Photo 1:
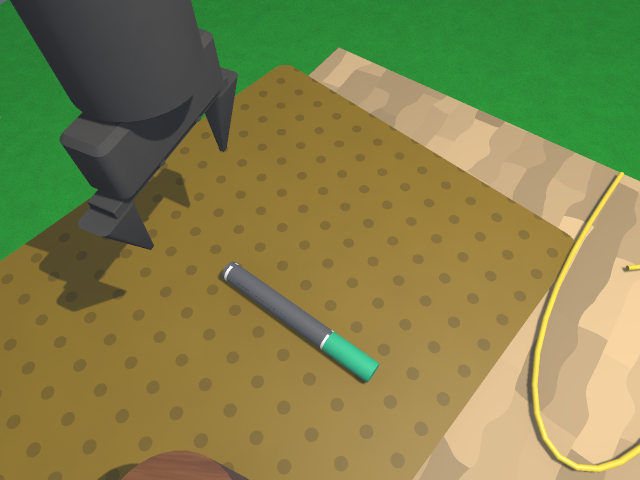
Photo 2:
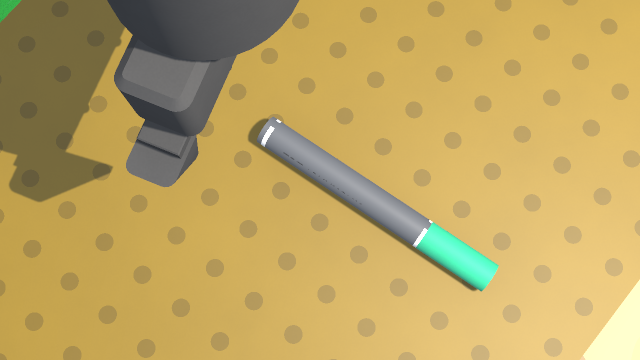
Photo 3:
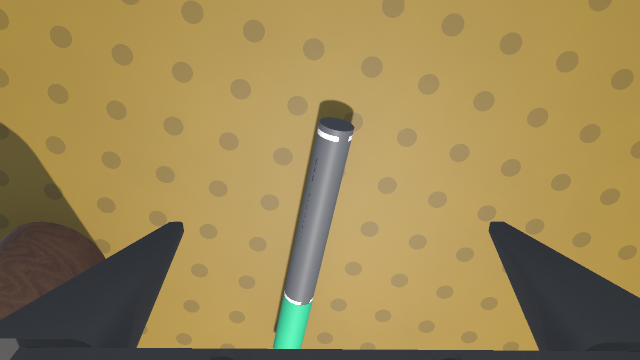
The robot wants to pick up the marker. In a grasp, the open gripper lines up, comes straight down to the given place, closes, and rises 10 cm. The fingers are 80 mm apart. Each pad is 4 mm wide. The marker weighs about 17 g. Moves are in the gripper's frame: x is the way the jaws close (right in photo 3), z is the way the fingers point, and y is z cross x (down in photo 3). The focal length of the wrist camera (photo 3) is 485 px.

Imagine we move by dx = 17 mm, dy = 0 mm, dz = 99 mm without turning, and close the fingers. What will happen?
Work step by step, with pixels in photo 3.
Open fingertips: (283, 106) and (464, 104)
Their height above the table: 7 mm
Way in: clear.
Between the pads: nothing. They close 4 mm to the side of it.
Answer: The fingers miss it, and close on air.
